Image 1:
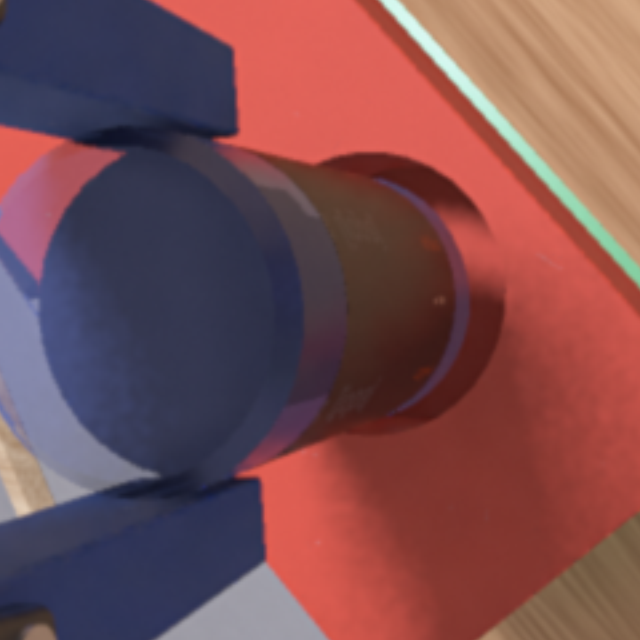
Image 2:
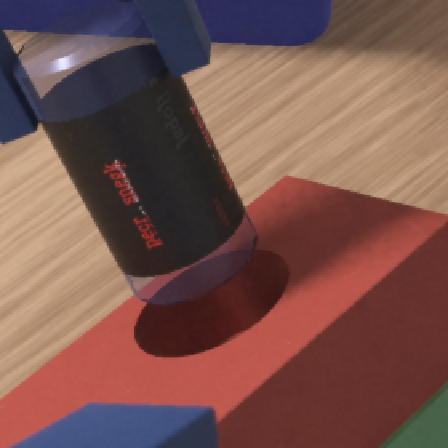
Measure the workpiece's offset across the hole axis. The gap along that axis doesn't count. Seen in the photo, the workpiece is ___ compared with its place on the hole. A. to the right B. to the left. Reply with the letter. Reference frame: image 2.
A
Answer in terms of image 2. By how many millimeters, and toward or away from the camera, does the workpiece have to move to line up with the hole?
1.4 mm toward the camera.
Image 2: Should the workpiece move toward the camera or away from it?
toward
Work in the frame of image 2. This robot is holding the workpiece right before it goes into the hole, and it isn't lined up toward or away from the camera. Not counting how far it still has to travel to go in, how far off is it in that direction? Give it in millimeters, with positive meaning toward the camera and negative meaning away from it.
-1.4 mm
